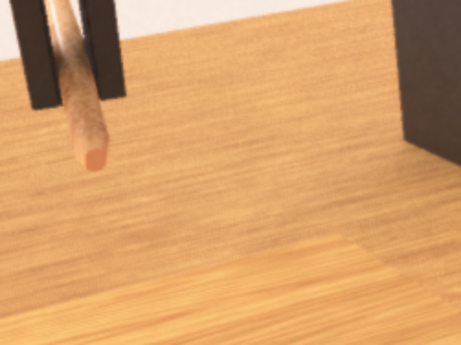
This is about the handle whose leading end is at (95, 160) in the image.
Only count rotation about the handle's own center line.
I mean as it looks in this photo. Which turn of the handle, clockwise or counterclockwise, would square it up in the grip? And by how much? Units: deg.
counterclockwise, 5°
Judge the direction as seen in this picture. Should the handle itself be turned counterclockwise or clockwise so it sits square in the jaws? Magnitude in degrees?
counterclockwise, 5°
